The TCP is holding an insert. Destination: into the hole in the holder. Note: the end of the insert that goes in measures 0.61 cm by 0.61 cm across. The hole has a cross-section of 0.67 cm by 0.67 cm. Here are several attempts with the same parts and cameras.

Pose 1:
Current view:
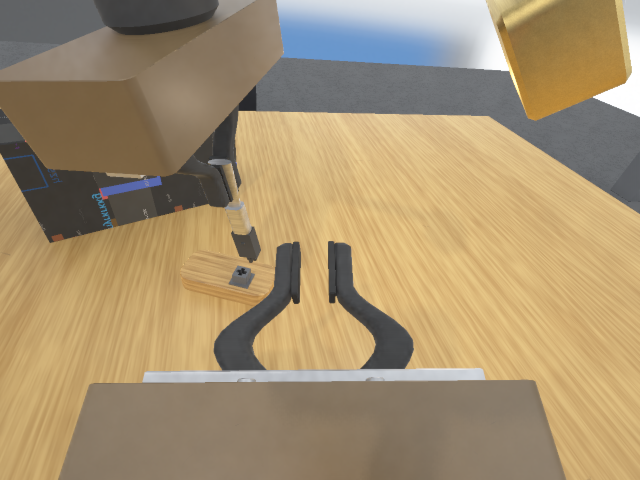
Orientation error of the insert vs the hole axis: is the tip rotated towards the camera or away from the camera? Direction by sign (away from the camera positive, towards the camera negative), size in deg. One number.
2

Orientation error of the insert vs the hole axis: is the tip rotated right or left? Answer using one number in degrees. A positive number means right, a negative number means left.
11

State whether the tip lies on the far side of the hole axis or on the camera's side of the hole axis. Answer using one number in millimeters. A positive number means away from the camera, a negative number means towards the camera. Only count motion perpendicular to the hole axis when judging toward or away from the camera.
-9.1

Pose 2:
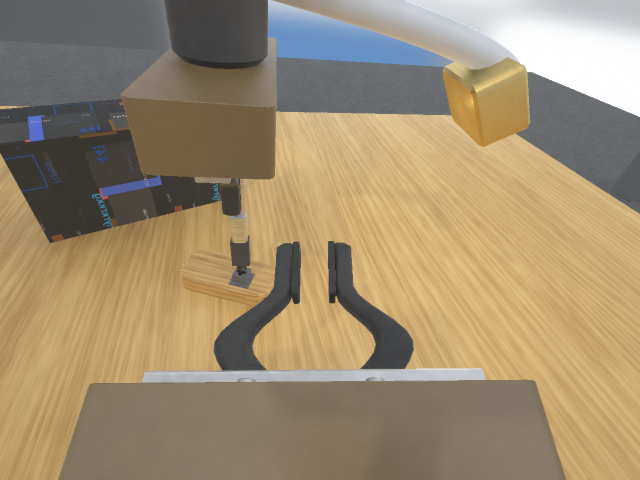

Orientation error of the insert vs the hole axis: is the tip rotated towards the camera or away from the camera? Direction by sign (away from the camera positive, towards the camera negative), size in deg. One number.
-2

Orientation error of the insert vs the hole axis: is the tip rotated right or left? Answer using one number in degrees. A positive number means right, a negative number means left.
0

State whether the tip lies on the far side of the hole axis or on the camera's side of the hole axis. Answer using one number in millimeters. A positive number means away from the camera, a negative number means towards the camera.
1.1

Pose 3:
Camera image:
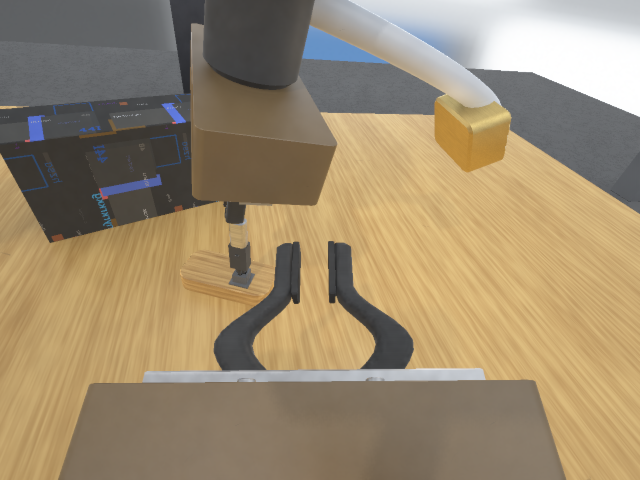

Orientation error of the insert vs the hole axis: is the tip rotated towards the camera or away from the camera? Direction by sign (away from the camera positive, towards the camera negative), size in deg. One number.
0

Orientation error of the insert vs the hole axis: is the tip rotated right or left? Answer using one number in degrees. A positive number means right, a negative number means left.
0

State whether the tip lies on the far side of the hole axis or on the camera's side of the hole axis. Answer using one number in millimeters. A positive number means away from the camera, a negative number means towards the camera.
-0.1

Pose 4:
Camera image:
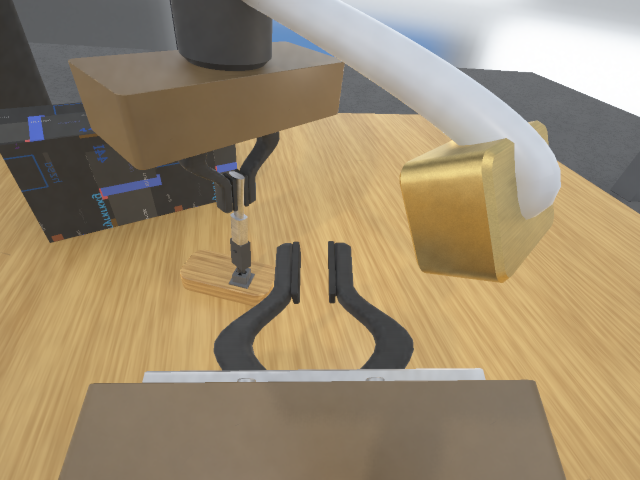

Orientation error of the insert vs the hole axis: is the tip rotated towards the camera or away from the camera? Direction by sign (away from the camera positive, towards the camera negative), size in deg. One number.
-5

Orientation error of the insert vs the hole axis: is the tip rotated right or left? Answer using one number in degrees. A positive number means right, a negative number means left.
-1

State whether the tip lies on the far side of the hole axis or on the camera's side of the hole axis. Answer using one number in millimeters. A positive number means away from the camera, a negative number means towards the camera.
0.1

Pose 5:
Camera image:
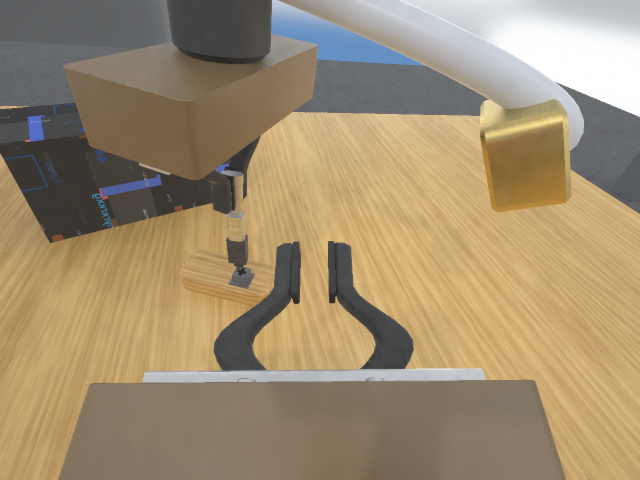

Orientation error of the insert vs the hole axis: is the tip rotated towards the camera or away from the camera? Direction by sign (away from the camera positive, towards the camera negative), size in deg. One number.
0

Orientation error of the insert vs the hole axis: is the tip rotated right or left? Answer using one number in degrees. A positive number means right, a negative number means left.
0

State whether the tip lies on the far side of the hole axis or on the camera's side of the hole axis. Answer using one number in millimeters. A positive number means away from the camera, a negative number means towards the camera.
0.7

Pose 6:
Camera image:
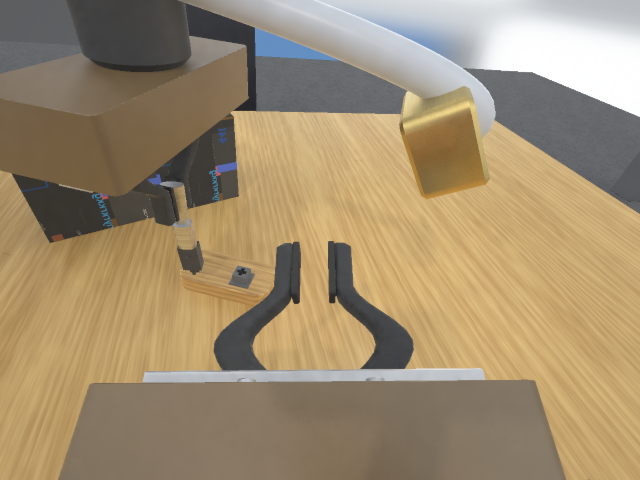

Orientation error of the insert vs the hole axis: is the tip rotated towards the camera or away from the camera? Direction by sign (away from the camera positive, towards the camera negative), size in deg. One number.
4

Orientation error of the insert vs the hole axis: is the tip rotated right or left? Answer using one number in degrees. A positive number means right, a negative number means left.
2

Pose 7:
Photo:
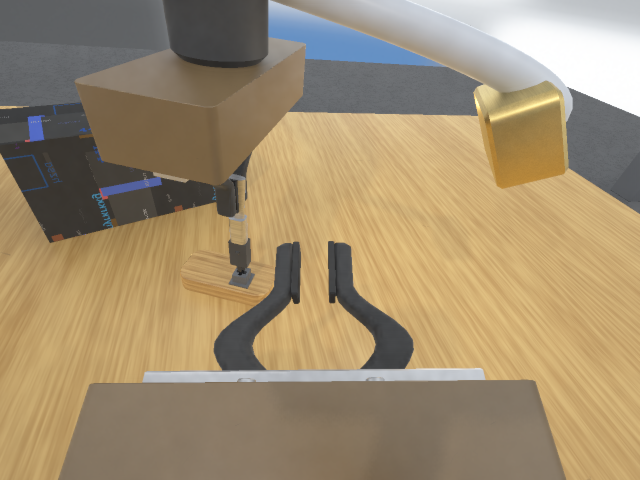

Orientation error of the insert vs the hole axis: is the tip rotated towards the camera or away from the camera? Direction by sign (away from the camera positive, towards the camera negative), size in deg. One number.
0

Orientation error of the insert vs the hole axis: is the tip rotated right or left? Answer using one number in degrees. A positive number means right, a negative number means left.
0

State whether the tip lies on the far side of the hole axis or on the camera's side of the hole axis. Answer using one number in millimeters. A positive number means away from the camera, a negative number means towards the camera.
0.0

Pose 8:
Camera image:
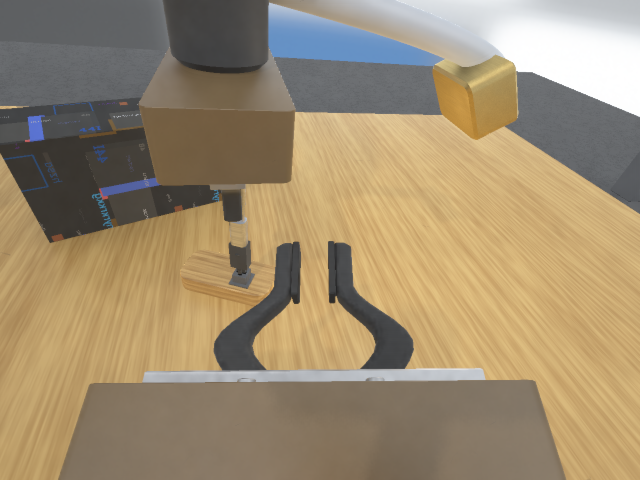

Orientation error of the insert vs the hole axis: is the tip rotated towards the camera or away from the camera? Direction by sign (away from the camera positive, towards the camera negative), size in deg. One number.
0

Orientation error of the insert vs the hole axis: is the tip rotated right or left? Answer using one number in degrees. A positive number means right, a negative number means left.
0

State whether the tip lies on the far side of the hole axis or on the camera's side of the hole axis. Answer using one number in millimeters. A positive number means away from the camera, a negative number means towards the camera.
-0.3
